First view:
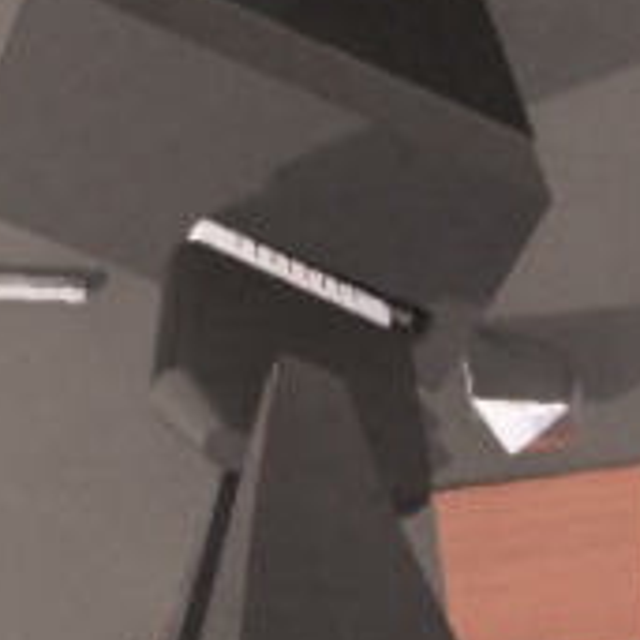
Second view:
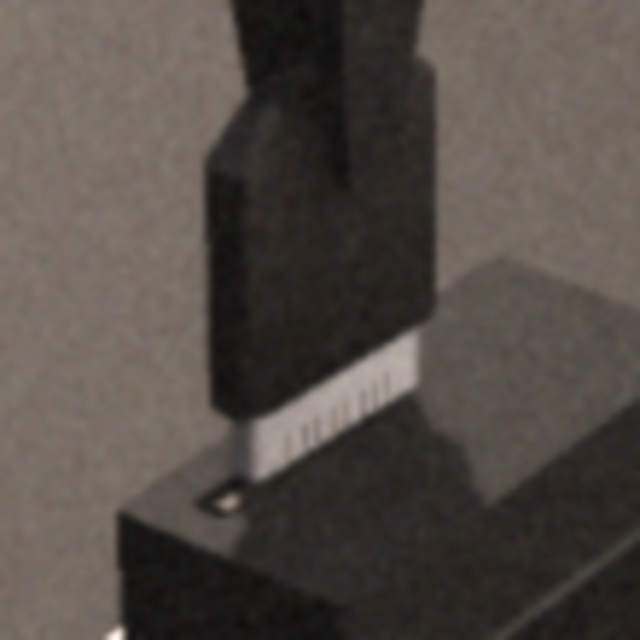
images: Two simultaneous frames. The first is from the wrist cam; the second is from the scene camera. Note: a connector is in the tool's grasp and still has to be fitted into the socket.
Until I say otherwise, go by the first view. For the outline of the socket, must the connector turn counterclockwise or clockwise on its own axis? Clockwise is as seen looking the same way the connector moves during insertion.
counterclockwise

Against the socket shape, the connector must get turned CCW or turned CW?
CCW

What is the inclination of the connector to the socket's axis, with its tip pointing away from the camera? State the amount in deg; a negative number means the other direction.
0

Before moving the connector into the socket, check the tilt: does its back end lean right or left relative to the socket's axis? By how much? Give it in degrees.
0 degrees

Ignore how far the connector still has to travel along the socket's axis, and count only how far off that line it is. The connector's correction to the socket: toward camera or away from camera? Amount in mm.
Away from camera, 3 mm.

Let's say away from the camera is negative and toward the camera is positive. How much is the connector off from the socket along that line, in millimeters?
+3 mm

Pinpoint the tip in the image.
(289,276)

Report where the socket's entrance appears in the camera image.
(335,292)

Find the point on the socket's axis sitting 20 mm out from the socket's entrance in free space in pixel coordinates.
(341,370)

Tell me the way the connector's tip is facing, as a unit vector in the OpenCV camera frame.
[-0.03, -0.53, 0.85]

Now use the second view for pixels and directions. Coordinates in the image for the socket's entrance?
(286,458)

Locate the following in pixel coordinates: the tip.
(324,425)

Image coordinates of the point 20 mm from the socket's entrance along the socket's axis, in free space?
(284,304)

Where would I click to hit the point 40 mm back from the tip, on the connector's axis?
(321,113)

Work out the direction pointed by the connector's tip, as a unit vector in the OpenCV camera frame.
[0.02, 0.85, 0.53]

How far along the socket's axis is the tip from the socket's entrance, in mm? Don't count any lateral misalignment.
1 mm

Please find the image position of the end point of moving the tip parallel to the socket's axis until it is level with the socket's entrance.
(324,432)

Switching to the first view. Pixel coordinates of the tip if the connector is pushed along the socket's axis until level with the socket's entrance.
(289,273)
